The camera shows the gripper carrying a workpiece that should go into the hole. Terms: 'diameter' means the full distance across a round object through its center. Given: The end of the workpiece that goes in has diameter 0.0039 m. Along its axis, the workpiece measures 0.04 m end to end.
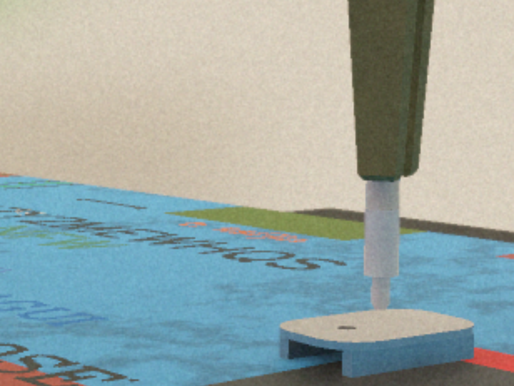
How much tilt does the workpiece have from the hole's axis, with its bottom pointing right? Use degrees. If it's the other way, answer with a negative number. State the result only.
0
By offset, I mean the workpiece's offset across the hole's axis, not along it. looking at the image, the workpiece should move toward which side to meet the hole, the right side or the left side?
the left side
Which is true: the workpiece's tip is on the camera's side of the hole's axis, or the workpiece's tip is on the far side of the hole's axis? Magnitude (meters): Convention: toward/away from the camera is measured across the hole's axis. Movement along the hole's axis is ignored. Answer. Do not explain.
Camera's side, 0.0020 m
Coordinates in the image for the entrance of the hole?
[346, 327]
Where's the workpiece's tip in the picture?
[380, 308]
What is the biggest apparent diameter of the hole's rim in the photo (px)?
20 px
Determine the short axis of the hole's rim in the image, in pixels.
4 px
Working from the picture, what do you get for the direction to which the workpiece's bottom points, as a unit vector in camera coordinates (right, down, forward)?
[-0.01, 1.00, 0.06]
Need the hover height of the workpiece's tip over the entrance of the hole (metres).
0.0046 m
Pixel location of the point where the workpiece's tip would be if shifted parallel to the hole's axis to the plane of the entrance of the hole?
[380, 330]
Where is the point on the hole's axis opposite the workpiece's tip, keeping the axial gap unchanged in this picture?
[347, 306]
